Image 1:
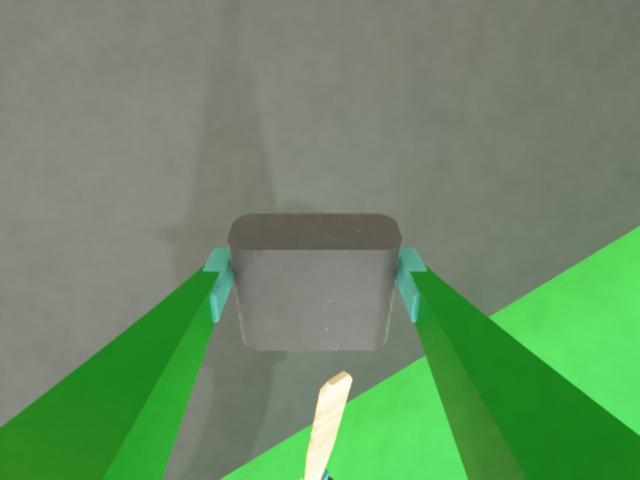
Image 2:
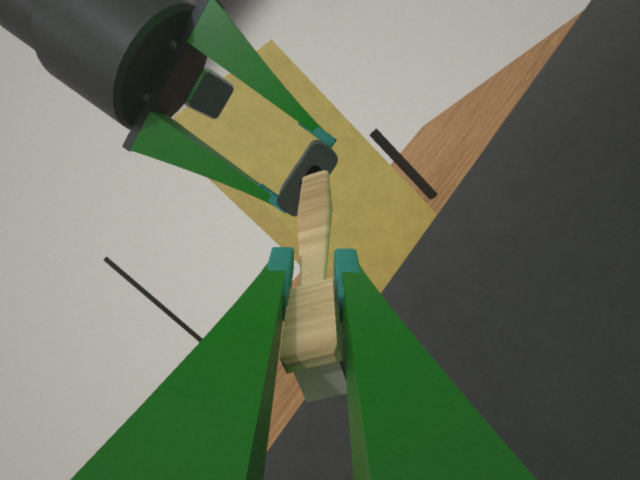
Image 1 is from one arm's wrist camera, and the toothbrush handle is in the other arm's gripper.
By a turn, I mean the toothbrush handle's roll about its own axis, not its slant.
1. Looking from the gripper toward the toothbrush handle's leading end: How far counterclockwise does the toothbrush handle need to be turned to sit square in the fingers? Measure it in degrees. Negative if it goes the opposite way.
-19

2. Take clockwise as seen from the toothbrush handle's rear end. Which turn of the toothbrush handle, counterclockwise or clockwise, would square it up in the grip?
clockwise

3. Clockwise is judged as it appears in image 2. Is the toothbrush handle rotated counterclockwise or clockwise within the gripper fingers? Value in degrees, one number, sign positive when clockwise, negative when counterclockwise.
-19

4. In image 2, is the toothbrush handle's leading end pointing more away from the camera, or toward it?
away

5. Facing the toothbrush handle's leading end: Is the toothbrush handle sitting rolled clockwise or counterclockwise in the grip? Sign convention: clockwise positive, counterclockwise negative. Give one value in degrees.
19
